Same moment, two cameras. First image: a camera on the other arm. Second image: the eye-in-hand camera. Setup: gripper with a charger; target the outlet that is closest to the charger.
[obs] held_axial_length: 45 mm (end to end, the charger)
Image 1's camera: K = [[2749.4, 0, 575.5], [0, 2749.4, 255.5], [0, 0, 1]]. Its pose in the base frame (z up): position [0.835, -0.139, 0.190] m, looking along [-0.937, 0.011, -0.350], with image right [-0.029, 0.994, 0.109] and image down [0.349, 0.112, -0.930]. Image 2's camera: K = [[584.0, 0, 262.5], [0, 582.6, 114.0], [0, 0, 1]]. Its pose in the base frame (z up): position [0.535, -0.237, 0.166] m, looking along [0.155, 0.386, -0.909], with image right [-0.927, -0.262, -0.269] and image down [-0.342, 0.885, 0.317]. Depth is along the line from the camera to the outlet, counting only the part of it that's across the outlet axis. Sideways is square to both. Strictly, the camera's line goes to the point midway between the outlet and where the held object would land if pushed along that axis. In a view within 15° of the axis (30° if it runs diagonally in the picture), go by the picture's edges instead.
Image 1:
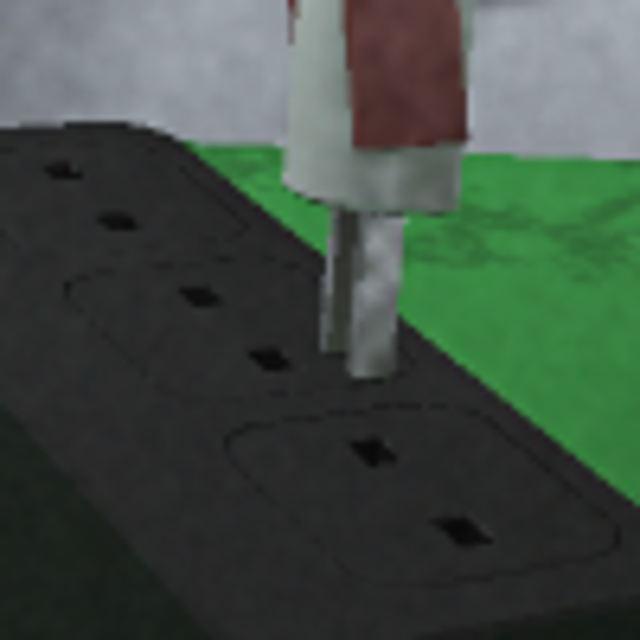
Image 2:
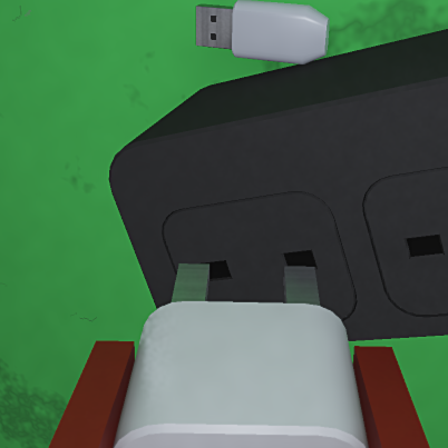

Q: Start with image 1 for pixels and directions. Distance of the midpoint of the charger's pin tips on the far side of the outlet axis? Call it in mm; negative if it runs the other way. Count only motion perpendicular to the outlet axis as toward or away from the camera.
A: 0.3
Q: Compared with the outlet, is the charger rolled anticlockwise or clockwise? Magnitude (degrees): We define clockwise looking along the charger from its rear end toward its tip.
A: 20° clockwise
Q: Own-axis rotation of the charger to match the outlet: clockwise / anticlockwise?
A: Anticlockwise
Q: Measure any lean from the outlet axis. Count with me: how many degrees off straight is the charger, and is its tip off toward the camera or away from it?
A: 16 degrees, toward the camera.
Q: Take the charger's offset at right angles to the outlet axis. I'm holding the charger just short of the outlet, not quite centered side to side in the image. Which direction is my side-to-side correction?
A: Rightward.
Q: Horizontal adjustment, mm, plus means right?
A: 8.9 mm
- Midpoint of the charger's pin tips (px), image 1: (353, 366)
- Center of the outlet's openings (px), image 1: (419, 489)
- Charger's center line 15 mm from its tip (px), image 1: (364, 235)
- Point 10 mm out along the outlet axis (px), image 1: (426, 410)
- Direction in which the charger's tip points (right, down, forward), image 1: [-0.09, 0.99, 0.07]
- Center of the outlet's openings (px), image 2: (256, 266)
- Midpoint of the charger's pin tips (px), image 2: (246, 271)
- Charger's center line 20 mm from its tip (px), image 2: (244, 341)
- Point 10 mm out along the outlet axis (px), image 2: (243, 291)
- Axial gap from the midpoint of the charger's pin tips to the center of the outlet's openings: 14.6 mm
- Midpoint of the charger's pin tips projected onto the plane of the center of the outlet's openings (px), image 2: (265, 236)
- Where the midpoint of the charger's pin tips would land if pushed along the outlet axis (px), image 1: (343, 481)
